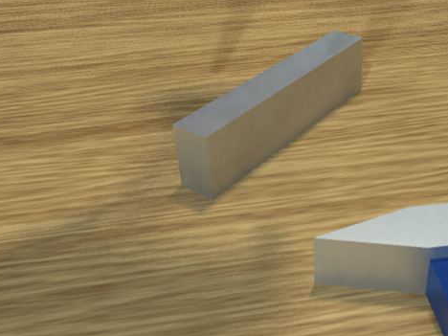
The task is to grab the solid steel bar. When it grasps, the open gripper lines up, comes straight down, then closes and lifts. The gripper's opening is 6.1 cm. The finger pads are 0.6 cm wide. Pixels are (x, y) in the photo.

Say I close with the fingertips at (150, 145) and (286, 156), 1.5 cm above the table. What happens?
It swings in the fingers, since they grip too far from its center of mass.
